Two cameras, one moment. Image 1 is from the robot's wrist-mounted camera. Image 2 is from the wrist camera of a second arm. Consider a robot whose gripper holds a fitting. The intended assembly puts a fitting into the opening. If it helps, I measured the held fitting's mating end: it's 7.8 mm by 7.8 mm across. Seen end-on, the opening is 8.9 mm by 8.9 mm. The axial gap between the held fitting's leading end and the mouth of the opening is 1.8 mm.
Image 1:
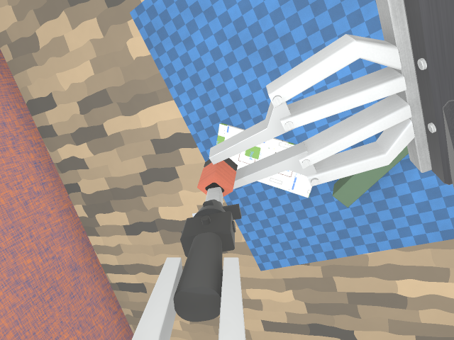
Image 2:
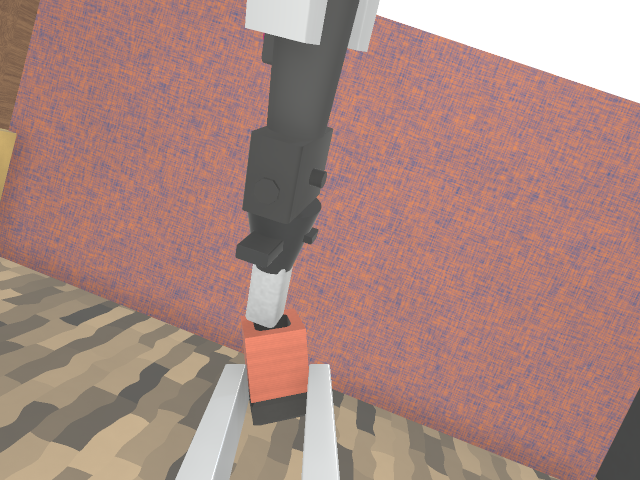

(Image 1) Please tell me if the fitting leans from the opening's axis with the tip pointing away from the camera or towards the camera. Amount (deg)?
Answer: 21 degrees away

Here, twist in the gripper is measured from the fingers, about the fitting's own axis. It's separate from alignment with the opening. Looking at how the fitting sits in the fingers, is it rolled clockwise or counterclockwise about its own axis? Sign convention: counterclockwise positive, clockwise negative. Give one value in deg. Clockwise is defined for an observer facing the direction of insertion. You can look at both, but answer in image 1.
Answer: 11

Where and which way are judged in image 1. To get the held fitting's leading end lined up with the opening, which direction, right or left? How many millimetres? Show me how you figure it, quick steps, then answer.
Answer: Tip at (215, 193), opening at (214, 189)
Gap along the axis ≈ 1.8 mm
Pushed straight in, it lands at (216, 191)
Its miss has a component of 1.8 px right
Scale that way ≈ 1.77 px/mm
Offset = 1.8 / 1.77 = 1.0 mm
=> 1.0 mm left

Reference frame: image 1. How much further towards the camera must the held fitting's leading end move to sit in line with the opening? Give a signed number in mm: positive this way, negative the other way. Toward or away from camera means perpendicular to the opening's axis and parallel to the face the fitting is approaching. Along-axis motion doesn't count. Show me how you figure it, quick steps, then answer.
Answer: Image 1: tip at (215, 193), opening at (214, 189)
Image 2: tip at (264, 315), opening at (271, 322)
Let g be the gap along the axis, d the offset away from image 1's camera, and s the offset to the right in image 1
s ≈ 1.0 mm
In image 1 it looks 2.1 mm out along the axis: 0.73 g + 0.68 d = 2.1
In image 2 it looks -1.6 mm across the axis (right is positive): -0.64 d - 0.77 s = -1.6
Solving: g = 1.7 mm, d = 1.3 mm
=> 1.3

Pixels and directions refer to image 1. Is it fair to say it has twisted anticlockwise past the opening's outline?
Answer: No

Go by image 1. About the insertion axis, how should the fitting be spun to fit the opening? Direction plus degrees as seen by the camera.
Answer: CCW 31°
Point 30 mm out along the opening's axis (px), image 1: (203, 233)
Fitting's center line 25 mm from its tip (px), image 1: (211, 216)
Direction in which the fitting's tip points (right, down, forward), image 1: [0.01, -0.37, 0.93]
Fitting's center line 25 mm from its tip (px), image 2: (279, 227)
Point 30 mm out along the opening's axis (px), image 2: (261, 202)
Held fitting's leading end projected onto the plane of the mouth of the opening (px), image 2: (265, 322)

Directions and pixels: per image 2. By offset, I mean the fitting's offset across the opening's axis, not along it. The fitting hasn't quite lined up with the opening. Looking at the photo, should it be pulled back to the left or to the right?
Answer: It should be pulled back to the right.
